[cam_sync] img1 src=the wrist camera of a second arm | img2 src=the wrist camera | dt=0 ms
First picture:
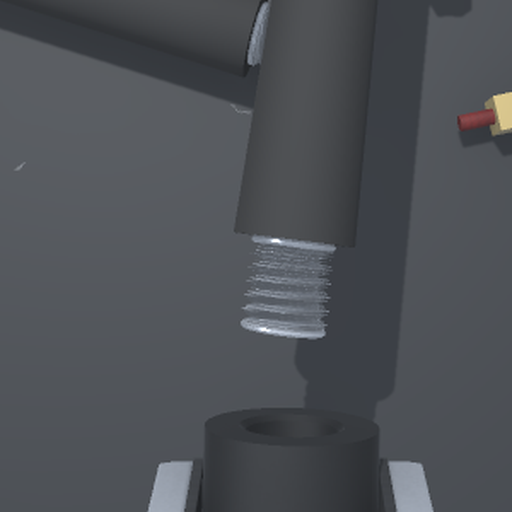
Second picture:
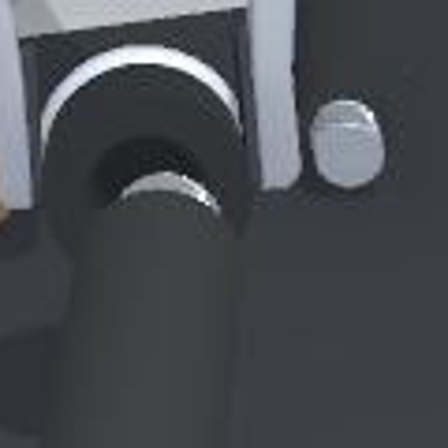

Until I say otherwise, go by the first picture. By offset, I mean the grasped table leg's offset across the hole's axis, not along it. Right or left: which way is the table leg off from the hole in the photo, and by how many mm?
Left, 2.2 mm
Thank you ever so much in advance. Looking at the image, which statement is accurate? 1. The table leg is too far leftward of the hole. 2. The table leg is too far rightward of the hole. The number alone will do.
1
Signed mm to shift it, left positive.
-2.2 mm
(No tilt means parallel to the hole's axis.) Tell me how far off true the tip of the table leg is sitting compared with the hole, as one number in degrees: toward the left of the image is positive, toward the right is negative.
6°
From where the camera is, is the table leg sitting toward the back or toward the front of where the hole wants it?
front
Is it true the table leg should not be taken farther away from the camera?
No
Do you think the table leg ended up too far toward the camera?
Yes
